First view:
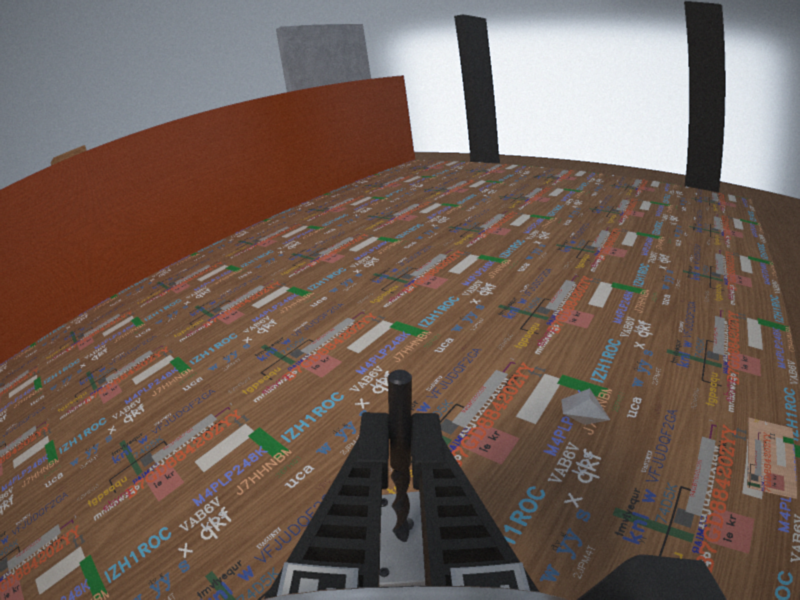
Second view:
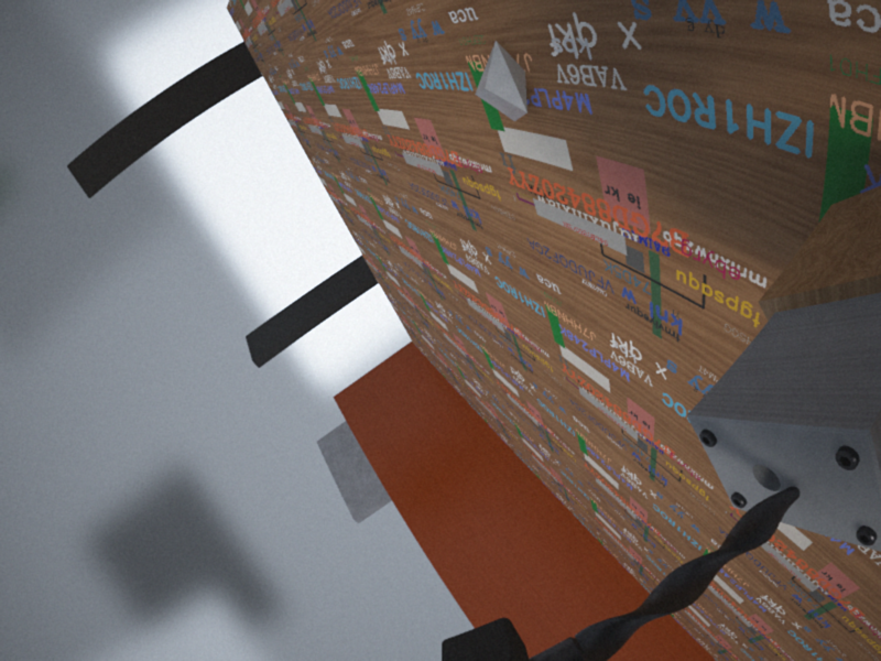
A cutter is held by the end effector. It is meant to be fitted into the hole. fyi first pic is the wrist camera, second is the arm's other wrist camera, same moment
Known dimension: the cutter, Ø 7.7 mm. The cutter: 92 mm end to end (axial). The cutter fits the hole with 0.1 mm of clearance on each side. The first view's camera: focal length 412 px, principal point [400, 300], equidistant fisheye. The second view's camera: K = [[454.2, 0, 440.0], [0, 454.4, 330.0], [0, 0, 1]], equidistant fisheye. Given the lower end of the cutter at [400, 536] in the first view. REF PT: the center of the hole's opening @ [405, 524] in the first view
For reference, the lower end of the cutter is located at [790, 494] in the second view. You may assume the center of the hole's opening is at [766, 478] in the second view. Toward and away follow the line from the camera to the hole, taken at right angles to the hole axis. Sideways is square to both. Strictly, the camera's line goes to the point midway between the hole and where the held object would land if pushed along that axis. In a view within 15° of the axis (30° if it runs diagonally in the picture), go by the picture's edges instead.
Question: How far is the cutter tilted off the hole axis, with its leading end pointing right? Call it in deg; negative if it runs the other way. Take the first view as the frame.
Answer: -8.4

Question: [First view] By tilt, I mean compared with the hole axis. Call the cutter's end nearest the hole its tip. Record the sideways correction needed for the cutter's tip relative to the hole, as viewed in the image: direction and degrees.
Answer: Right, 8.4°

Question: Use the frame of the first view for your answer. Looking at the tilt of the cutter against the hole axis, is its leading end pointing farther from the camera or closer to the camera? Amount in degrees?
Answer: Closer, 3.3°

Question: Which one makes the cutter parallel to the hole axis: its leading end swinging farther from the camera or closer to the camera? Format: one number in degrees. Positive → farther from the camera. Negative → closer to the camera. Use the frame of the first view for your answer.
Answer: +3.3

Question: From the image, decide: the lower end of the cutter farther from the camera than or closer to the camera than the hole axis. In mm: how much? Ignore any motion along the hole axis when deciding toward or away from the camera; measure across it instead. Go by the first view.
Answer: Closer, 6.6 mm
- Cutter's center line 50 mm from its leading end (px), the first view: [400, 466]
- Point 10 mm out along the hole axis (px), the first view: [402, 513]
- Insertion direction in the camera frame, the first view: [0.13, 0.86, 0.49]
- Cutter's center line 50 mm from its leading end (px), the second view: [587, 649]
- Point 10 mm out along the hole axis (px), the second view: [738, 511]
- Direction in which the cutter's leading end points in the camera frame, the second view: [0.88, -0.47, 0.09]
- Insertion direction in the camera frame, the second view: [0.80, -0.57, 0.17]
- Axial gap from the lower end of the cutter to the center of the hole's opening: 1.1 mm
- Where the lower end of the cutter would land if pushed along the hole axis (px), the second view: [793, 490]
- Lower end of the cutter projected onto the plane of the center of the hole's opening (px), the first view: [401, 537]

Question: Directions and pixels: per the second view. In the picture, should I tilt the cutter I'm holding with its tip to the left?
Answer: Yes

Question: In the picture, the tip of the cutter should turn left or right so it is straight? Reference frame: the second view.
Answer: left

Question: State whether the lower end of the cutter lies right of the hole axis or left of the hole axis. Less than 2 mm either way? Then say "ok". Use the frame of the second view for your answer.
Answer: Right

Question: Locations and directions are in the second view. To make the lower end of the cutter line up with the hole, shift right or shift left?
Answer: Left
